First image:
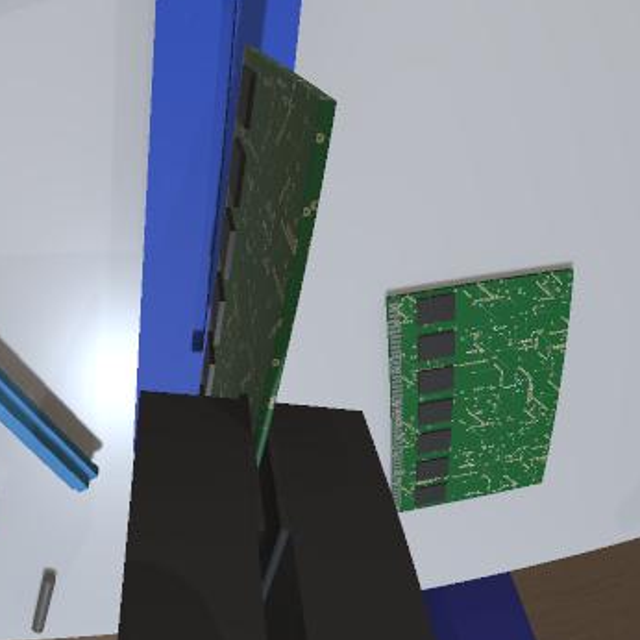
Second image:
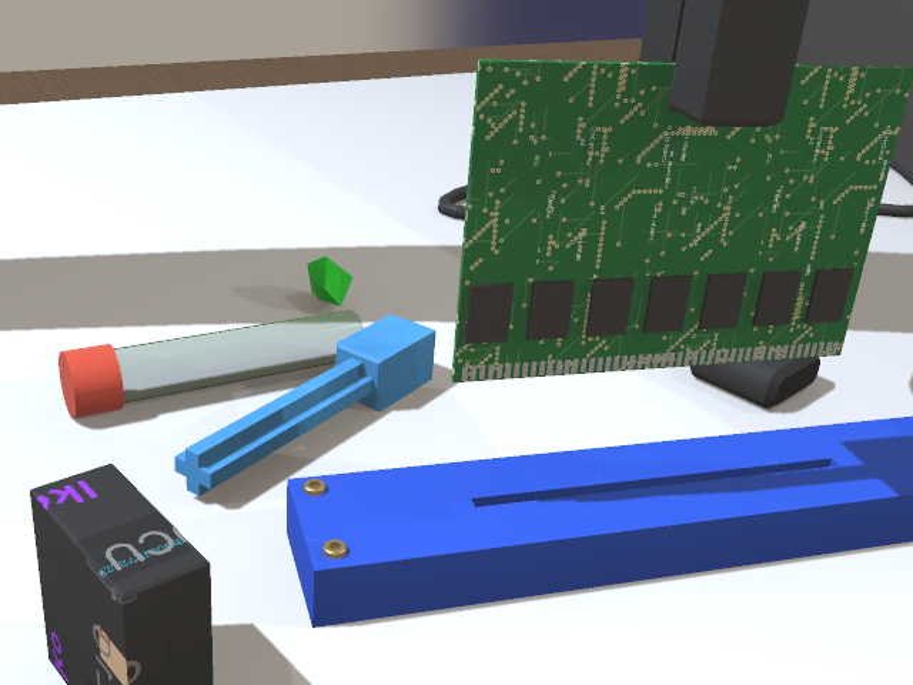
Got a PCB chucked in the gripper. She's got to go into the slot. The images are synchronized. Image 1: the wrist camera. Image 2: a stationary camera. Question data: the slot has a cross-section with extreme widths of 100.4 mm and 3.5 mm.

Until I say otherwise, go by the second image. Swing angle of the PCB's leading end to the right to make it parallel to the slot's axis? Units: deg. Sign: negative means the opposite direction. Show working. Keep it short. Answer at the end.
Leading end at (656, 367)
50 mm back along its center line: (693, 157)
If it were straight, that would be at (695, 157)
The difference has a component of 1.8 px to the left
At about 4.83 px/mm, that's 1.8 / 4.83 = 0.4 mm
Its tail end leans asin(0.4 / 50) = 0° that way
Answer: 0
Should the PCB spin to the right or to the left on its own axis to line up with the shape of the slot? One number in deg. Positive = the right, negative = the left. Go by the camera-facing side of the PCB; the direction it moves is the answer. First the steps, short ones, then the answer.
Across its leading end, its midline runs from (463, 380) to (829, 354)
Matched to the slot, that would run from (464, 383) to (826, 353)
So it's rolled about 1° to the left
Answer: +1
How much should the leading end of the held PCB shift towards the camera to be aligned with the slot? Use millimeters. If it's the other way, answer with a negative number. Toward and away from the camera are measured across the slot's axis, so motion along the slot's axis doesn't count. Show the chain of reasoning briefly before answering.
The second image: leading end at (656, 367), slot at (664, 481)
The first image: leading end at (220, 269), slot at (213, 189)
Let g be the gap along the axis, d the offset away from the second image's camera, and s the offset to the right in the second image
s ≈ -7.1 mm
In the second image it looks 25.2 mm out along the axis: 0.85 g + 0.53 d + 0.01 s = 25.2
In the first image it looks 17.7 mm out along the axis: 0.29 g - 0.72 d - 0.64 s = 17.7
Solving: g = 32.9 mm, d = -5.0 mm
Answer: -5.0
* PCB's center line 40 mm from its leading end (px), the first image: (232, 369)
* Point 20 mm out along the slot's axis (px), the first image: (218, 214)
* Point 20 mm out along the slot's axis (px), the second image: (678, 411)
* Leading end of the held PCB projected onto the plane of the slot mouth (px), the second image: (633, 485)
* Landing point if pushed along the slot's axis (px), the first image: (212, 220)
